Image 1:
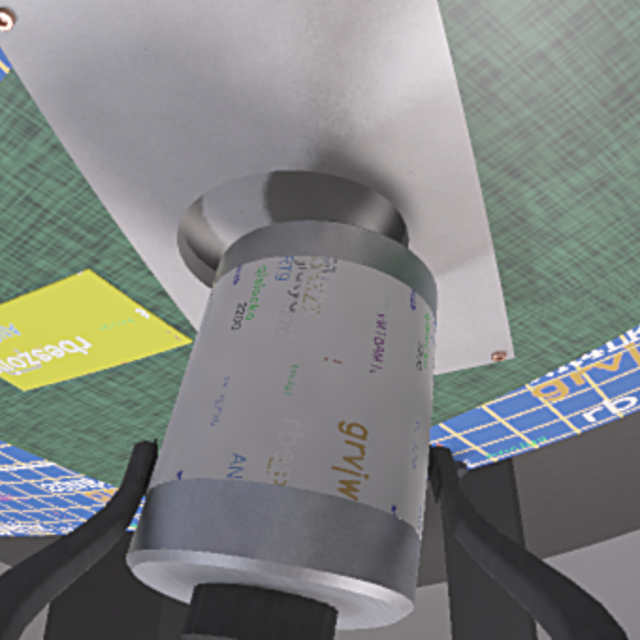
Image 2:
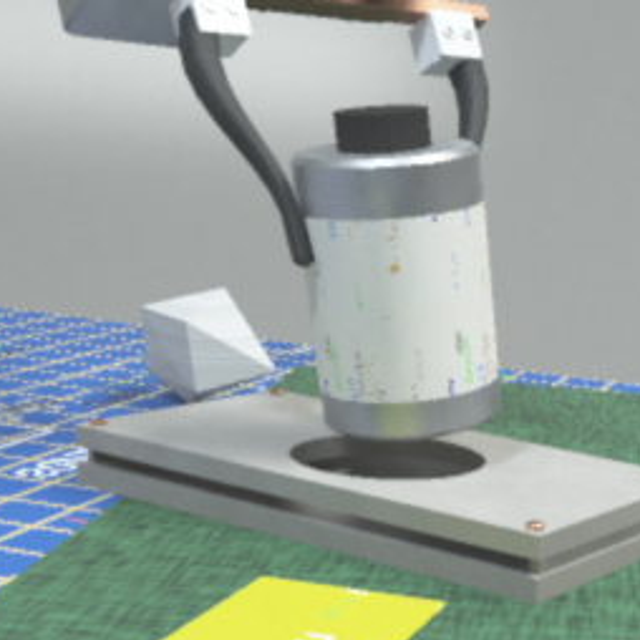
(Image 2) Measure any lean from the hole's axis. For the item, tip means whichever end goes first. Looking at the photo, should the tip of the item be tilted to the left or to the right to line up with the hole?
To the left.
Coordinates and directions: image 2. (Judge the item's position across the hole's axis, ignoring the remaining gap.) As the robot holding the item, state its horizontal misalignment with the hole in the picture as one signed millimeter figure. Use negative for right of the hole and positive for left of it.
-8.2 mm
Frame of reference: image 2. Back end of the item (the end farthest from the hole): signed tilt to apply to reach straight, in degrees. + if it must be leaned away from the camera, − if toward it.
4°
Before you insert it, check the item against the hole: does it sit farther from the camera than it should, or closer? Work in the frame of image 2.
Farther
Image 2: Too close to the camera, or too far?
Too far.
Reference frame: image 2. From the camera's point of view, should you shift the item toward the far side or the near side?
The near side
